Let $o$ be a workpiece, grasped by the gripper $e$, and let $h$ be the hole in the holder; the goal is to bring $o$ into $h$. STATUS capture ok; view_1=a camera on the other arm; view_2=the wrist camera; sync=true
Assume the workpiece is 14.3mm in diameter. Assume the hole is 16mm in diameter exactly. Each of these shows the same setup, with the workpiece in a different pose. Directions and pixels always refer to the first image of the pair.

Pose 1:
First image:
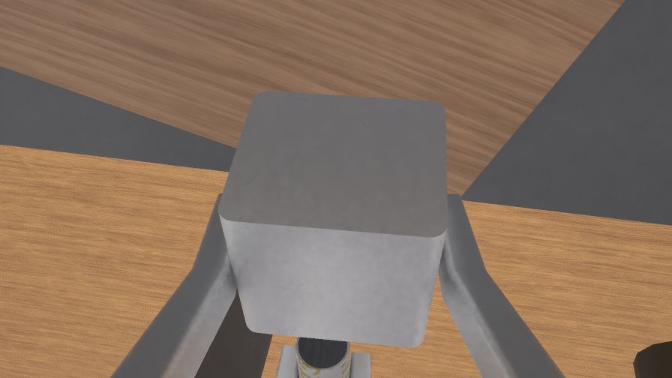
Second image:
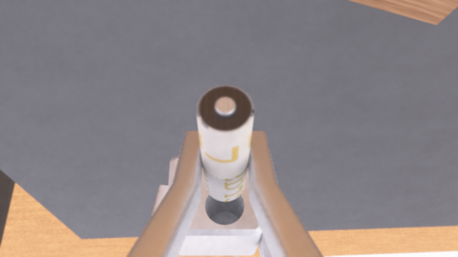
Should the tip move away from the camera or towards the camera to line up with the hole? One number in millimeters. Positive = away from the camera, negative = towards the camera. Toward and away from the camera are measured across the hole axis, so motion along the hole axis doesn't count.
-0.5

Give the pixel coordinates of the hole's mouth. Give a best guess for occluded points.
(320, 296)

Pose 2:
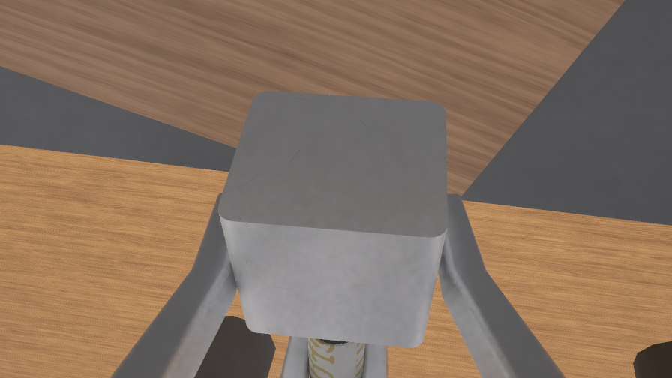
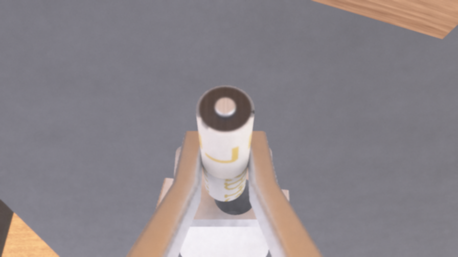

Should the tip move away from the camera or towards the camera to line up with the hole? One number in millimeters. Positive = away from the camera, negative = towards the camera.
0.6

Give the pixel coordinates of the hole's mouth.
(320, 296)

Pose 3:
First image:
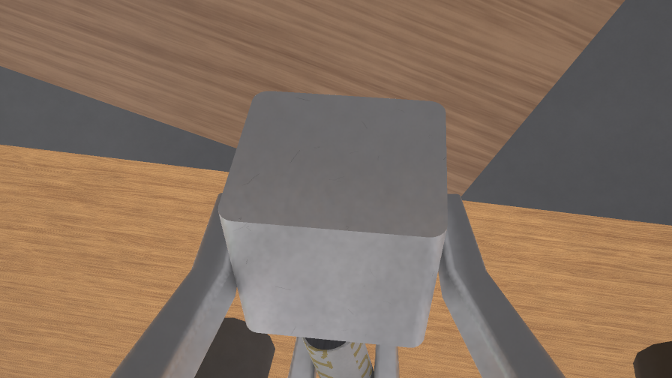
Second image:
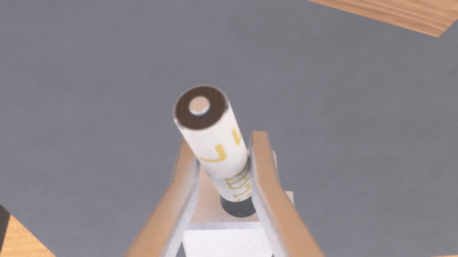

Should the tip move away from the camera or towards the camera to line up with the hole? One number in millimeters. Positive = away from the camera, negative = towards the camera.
0.5

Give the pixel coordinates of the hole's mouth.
(320, 296)
